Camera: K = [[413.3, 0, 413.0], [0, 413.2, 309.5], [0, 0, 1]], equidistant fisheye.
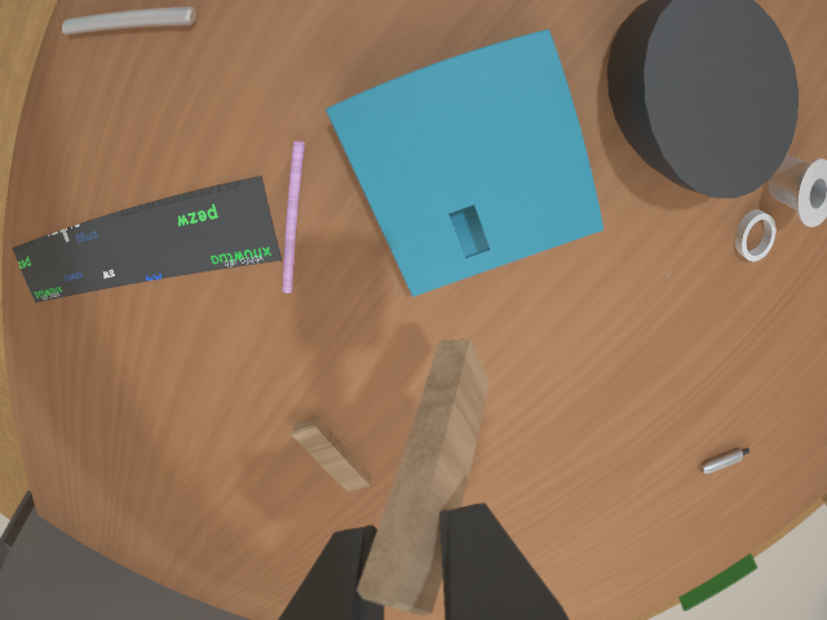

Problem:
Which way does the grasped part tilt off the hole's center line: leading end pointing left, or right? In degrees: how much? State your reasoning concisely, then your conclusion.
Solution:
Leading end at [466, 358]
50 mm back along its center line: [415, 542]
If it were straight, that would be at [494, 525]
The difference has a component of 88.8 px left
At about 5.1 px/mm, that's 88.8 / 5.1 = 17.4 mm
Its tail end leans asin(17.4 / 50) = 20° that way, so its leading end points right
=> right, 20°

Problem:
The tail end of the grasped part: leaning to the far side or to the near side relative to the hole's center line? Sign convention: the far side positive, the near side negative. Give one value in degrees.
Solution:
+11

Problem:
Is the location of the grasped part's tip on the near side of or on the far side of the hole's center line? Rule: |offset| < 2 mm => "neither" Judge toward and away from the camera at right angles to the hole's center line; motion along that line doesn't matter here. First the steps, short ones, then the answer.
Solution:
Leading end at [466, 358], hole at [469, 232]
Gap along the axis ≈ 60.4 mm
Pushed straight in, it lands at [448, 264]
Its miss has a component of 25.1 px to the far side
Scale that way ≈ 2.38 px/mm
Offset = 25.1 / 2.38 = 10.5 mm
=> far side

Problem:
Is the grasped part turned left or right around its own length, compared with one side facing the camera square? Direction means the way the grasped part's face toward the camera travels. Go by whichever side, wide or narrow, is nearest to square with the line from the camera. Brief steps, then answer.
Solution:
Across its leading end, its midline runs from [455, 359] to [477, 357]
Square to the camera, that would run from [455, 355] to [477, 361]
So it's rolled about 27° left
=> left

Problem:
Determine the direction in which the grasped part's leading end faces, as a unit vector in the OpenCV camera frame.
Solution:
[0.27, -0.71, 0.65]
